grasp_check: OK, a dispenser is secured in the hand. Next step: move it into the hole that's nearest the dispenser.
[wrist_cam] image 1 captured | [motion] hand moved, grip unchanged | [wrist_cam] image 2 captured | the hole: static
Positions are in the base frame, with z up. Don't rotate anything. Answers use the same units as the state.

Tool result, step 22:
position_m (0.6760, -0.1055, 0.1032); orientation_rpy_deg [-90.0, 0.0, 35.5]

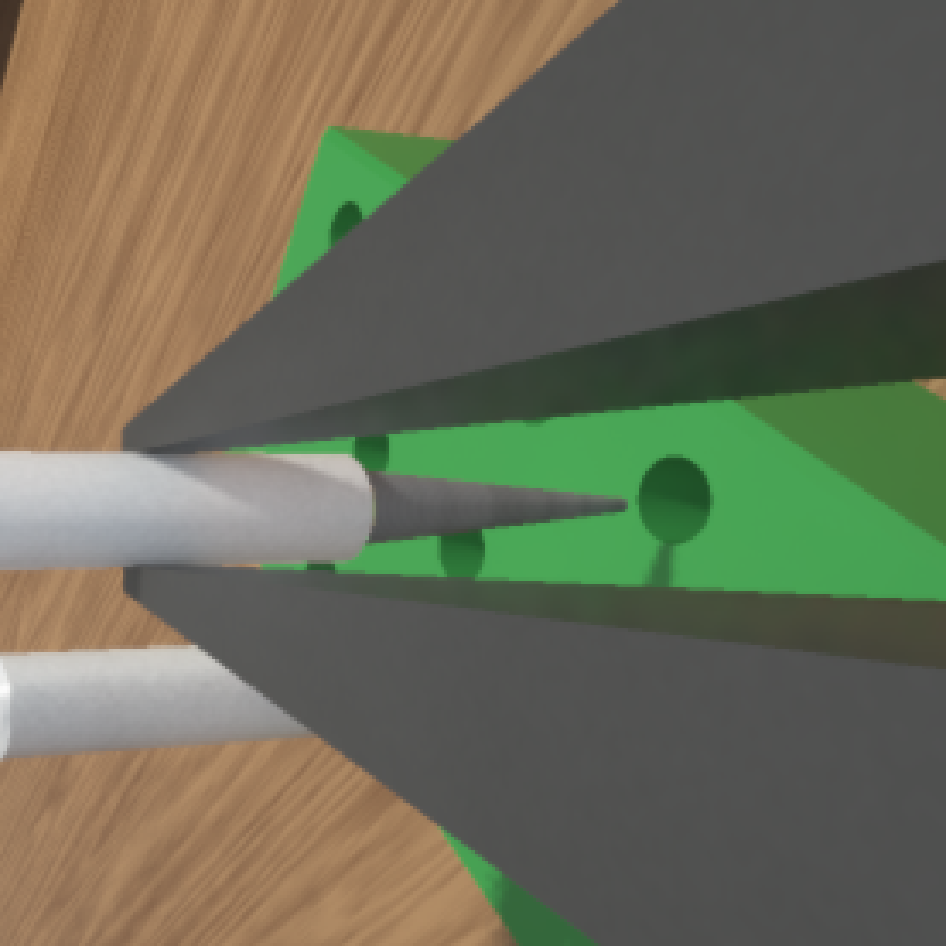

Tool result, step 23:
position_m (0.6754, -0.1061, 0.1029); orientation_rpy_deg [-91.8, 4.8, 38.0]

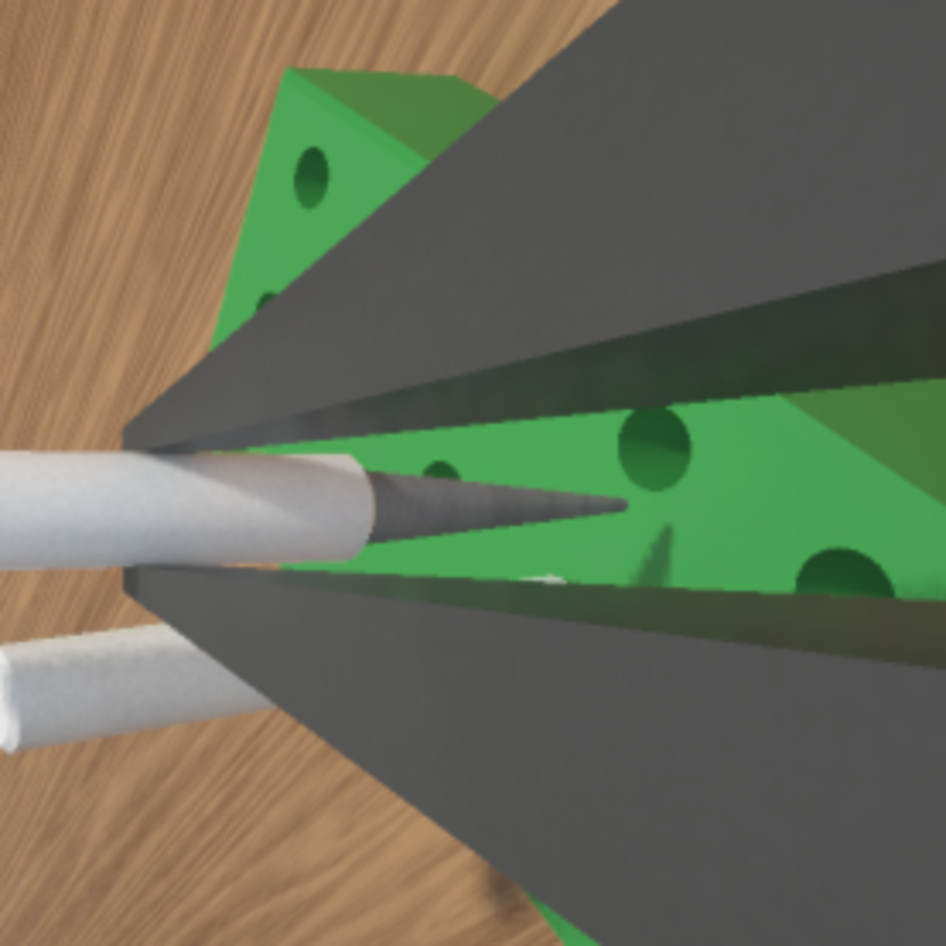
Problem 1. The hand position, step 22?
(0.6760, -0.1055, 0.1032)
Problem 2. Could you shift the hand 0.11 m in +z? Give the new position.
(0.6754, -0.1061, 0.2129)
